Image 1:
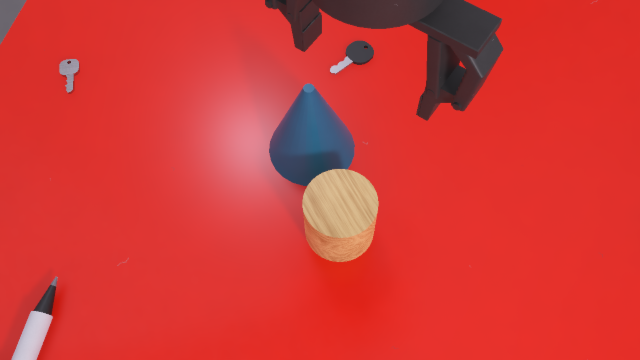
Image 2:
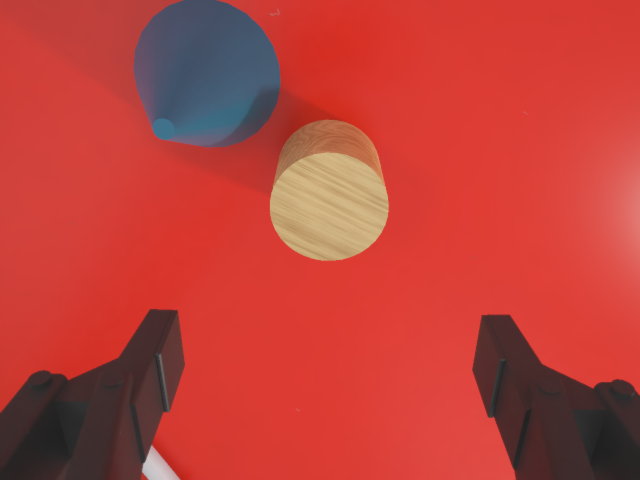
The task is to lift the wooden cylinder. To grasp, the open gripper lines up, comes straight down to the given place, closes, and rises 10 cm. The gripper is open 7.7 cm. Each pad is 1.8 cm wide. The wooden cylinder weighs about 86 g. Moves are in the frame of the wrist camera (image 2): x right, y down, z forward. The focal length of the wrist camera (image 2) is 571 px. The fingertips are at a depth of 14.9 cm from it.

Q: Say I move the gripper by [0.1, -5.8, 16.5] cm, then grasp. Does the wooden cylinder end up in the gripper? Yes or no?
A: Yes

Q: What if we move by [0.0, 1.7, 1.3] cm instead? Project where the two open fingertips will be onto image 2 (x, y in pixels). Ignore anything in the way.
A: [193, 389] and [463, 393]

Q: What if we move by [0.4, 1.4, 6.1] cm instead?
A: [232, 348] and [441, 352]

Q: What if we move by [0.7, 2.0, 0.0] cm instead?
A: [208, 413] and [502, 418]

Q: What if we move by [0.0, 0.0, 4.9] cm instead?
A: [216, 313] and [437, 317]

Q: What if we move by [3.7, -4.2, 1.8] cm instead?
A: [324, 184] and [587, 188]

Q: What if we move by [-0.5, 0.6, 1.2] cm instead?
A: [176, 352] and [448, 357]

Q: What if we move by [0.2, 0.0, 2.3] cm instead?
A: [206, 324] and [461, 328]
